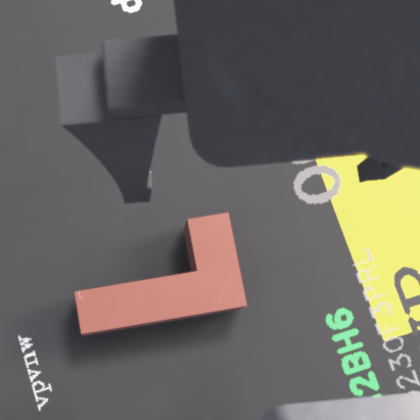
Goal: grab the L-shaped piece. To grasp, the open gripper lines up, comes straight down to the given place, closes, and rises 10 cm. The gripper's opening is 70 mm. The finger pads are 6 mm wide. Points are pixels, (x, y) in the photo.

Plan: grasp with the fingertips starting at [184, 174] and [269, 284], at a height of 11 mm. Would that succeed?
No.
